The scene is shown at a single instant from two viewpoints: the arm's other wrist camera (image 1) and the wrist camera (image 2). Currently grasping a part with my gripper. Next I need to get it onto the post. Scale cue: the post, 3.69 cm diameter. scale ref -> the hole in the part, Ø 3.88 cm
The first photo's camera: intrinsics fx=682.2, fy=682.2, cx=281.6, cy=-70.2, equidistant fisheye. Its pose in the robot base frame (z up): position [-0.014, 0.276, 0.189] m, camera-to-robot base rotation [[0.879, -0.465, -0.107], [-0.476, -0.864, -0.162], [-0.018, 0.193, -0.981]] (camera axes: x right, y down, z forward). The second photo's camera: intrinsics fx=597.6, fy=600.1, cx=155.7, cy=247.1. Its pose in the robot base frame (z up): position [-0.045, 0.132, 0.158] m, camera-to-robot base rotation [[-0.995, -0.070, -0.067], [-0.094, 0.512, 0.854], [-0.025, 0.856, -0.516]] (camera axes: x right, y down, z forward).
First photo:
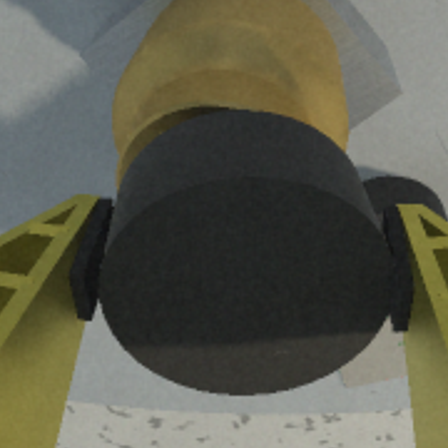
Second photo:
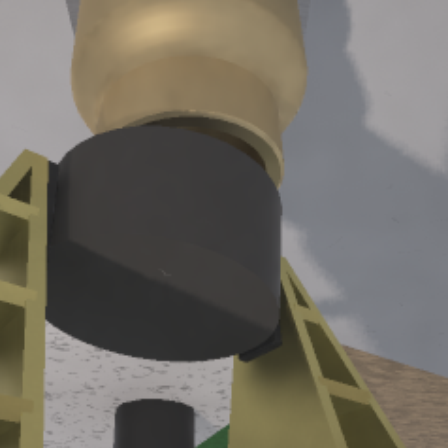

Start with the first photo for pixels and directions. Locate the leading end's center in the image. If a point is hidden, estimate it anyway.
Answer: (241, 221)
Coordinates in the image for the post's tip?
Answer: (216, 194)
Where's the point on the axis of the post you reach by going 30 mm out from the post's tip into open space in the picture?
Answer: (195, 306)
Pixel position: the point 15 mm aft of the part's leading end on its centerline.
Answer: (246, 276)
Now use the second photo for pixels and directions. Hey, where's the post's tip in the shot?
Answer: (187, 180)
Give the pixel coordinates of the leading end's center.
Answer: (165, 208)
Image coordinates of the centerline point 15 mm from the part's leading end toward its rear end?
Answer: (154, 278)
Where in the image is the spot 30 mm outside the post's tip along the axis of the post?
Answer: (188, 324)
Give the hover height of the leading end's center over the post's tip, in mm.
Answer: 8.5
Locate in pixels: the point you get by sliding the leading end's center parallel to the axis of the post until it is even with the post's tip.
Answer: (165, 171)
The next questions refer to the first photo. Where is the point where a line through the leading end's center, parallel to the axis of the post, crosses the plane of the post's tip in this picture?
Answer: (244, 193)
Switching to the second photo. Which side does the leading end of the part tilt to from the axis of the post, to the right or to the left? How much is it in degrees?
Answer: 6.2° right
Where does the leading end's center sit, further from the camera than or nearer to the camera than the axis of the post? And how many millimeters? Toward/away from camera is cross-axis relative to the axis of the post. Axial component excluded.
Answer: 2.7 mm nearer
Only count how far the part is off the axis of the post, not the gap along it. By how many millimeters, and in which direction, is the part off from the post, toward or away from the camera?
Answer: 2.7 mm toward the camera
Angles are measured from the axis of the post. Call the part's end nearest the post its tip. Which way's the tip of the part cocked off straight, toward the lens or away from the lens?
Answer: Away
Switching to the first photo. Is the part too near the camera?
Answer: Yes
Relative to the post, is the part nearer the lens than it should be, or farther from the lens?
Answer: Nearer
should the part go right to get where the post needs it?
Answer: no
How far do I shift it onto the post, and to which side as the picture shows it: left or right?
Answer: 4.9 mm to the left
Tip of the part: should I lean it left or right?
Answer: Right.
